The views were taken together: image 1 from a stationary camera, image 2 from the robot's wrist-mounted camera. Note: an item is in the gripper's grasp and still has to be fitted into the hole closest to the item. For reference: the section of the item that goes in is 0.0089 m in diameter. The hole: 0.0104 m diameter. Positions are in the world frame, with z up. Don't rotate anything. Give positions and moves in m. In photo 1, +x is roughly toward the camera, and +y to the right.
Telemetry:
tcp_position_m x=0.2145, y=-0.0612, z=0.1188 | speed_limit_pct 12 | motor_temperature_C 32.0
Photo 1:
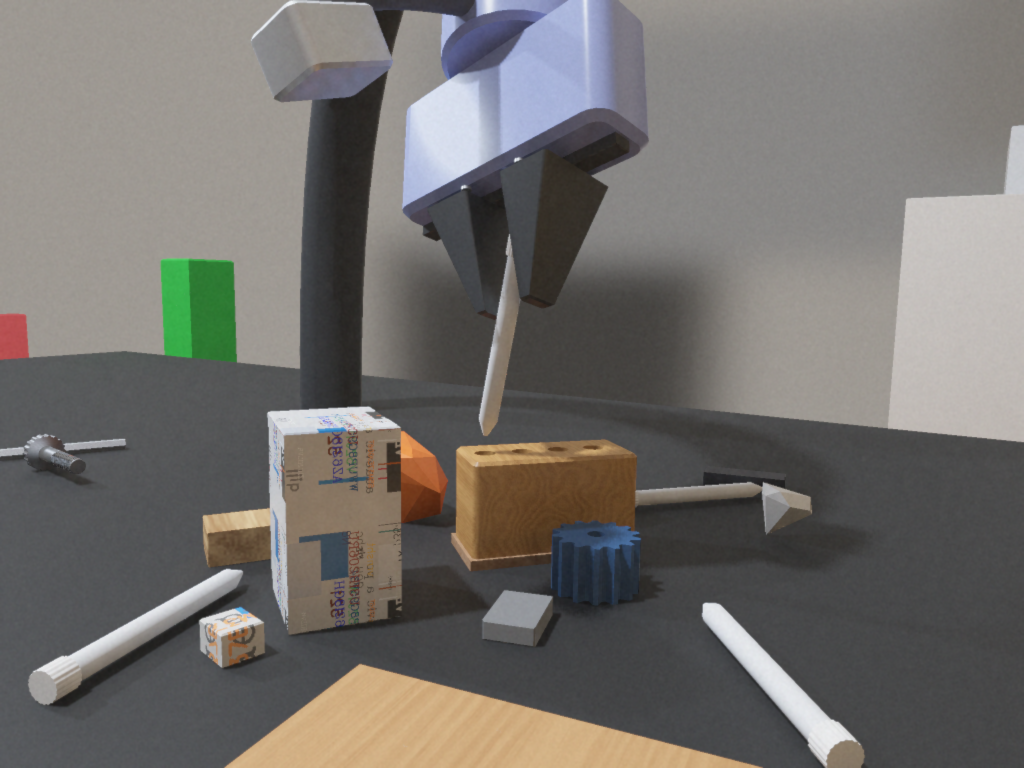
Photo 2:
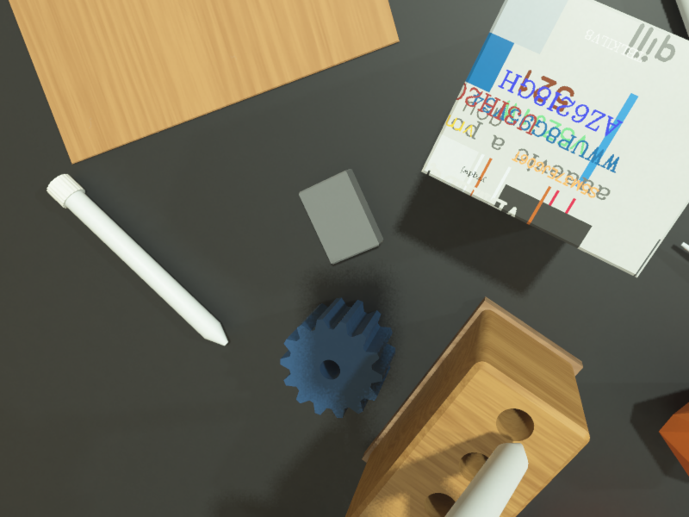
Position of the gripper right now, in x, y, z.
x=0.2145, y=-0.0612, z=0.1188

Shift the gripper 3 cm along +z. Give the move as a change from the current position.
x=0.0000, y=0.0000, z=0.0300
